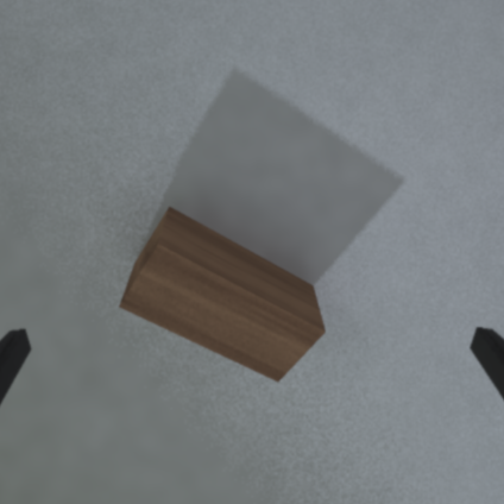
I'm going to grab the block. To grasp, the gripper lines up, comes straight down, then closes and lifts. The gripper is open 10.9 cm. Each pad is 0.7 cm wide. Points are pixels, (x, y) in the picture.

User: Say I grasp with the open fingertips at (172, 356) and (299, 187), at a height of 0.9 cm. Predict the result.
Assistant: It's held firmly, and lifts cleanly.
